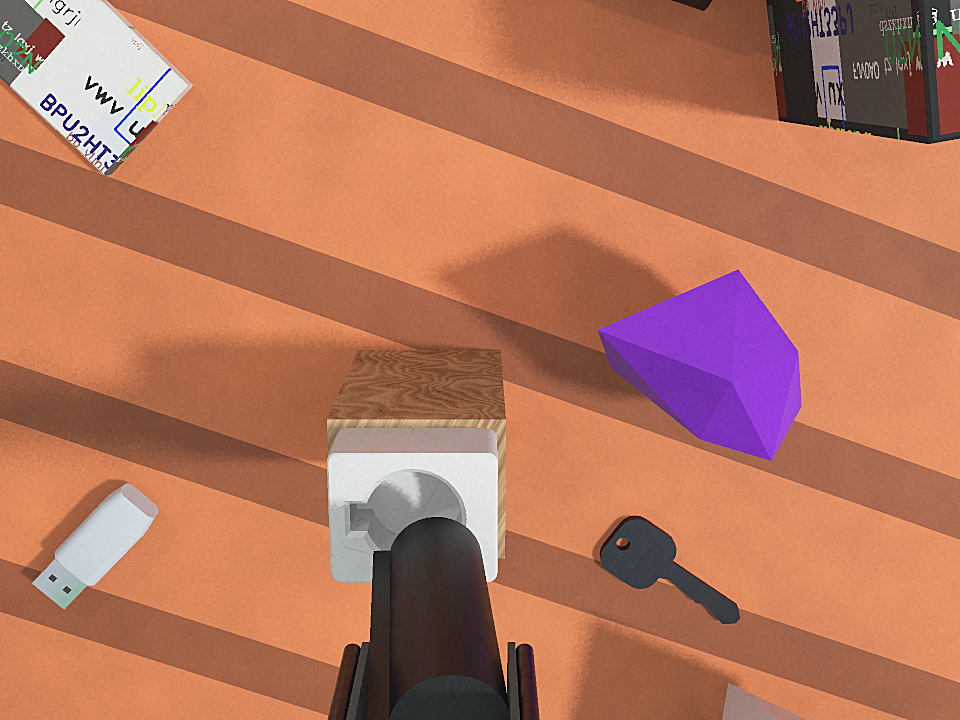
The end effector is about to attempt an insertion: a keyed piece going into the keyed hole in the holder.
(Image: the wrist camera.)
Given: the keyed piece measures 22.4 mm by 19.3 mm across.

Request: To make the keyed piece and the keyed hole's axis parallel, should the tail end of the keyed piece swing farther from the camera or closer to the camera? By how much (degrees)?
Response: 0.0°

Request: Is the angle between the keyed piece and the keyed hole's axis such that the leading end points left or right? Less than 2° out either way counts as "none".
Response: left

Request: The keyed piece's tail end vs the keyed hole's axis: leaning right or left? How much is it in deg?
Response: 4.5° right

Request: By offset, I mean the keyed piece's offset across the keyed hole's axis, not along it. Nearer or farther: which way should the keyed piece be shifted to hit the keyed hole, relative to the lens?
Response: Nearer

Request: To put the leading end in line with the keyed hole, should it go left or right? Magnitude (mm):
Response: 5.6 mm left

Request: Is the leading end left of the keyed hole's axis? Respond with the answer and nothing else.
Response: no
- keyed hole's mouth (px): (413, 519)
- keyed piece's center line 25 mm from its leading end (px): (440, 619)
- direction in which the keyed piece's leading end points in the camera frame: [-0.08, -0.26, 0.96]
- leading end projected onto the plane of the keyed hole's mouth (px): (436, 549)
